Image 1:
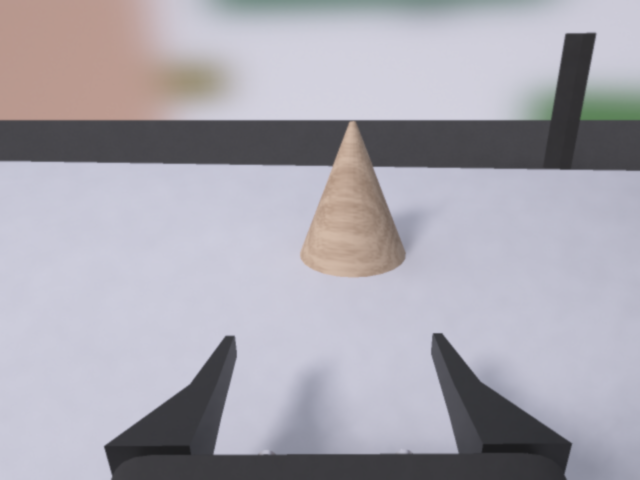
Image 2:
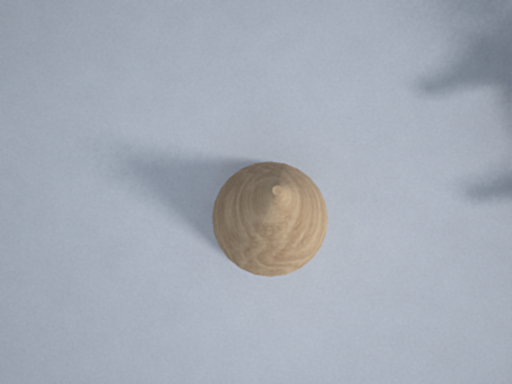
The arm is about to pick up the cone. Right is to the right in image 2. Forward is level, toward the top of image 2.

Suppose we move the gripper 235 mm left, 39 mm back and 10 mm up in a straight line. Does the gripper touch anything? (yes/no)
yes
